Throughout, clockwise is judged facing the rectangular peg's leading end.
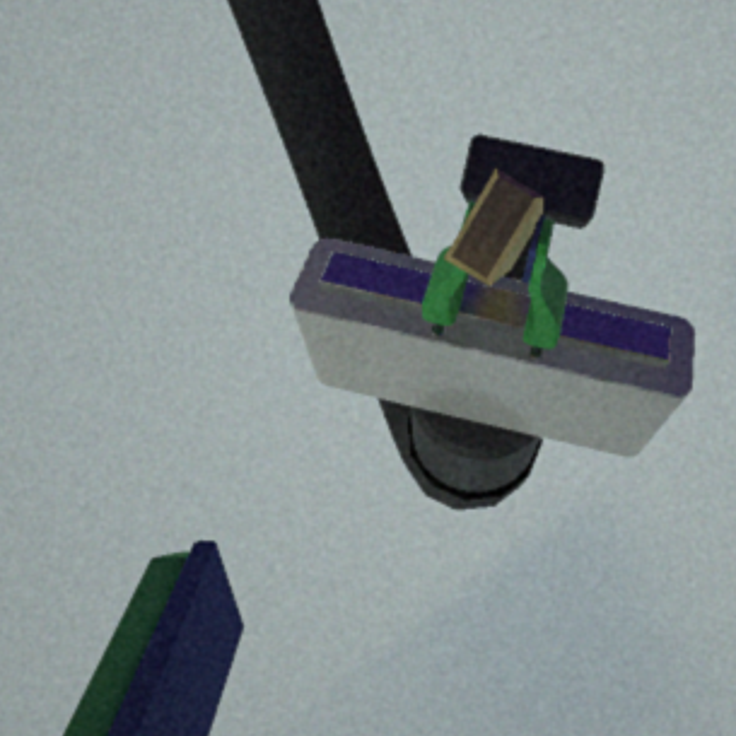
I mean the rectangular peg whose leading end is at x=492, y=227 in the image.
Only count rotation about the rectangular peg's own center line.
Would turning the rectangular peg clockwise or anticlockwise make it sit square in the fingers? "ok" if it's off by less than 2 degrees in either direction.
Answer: anticlockwise
